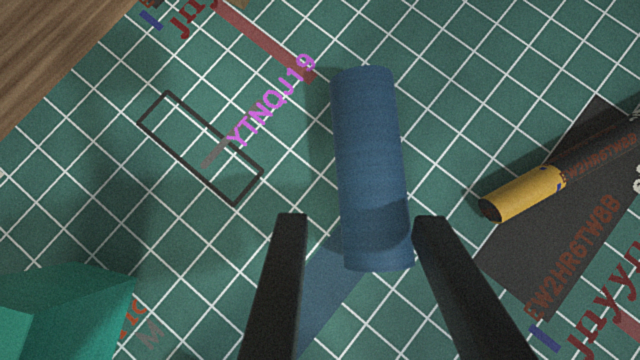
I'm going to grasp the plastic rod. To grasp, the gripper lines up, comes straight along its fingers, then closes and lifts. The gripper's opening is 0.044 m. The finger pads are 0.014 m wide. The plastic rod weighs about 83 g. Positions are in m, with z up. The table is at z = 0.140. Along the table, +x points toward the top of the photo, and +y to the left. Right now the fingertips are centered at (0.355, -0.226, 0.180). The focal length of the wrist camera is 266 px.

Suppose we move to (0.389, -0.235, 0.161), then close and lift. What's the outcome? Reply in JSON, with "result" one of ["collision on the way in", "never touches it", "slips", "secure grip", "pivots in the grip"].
{"result": "secure grip"}

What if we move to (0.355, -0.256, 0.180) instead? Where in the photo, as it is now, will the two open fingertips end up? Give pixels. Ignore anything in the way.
(378, 223) and (481, 225)

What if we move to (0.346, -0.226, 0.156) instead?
(310, 239) and (396, 240)

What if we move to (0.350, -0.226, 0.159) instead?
(310, 232) and (397, 234)

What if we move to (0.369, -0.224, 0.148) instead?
(308, 195) and (387, 196)

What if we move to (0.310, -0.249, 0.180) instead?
(361, 335) and (470, 338)
